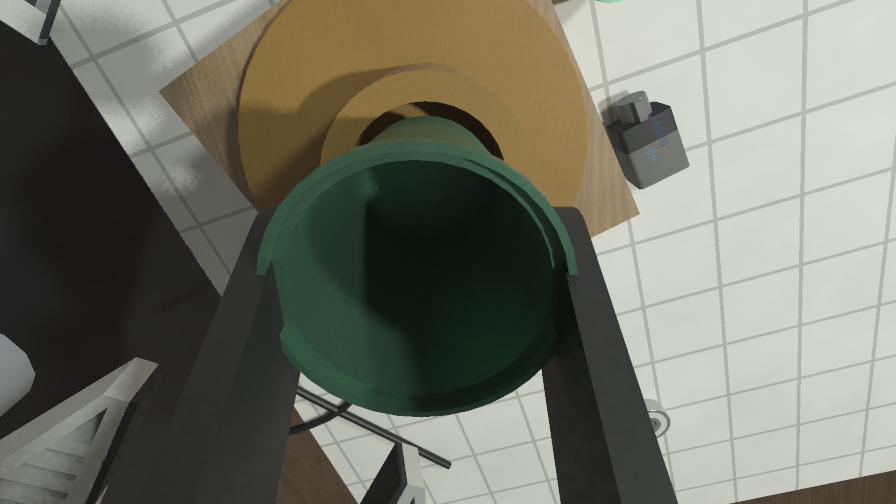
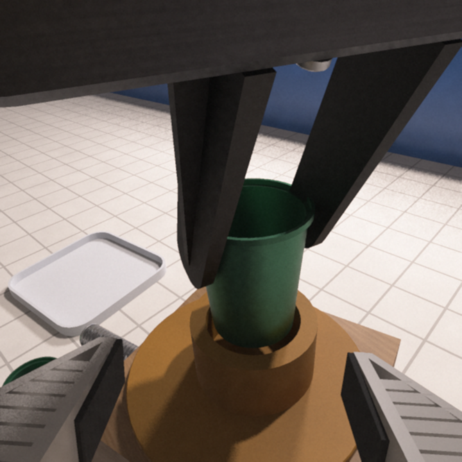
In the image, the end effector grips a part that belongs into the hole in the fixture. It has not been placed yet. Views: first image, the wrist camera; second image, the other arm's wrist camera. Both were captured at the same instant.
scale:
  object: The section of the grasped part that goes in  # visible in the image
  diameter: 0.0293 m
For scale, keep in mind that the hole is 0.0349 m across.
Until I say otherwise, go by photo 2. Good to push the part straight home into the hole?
Yes. It's lined up and straight, so slide it straight in.
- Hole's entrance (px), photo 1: (426, 184)
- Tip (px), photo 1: (426, 184)
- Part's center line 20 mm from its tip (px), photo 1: (424, 219)
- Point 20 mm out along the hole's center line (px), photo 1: (424, 218)
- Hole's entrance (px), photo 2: (252, 317)
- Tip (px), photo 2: (252, 316)
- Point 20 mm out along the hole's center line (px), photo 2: (251, 274)
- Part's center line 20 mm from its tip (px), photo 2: (251, 273)
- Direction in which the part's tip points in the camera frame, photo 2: [0.06, 0.85, 0.52]
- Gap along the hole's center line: 0 mm
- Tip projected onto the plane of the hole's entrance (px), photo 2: (252, 317)
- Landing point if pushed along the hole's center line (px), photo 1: (426, 184)
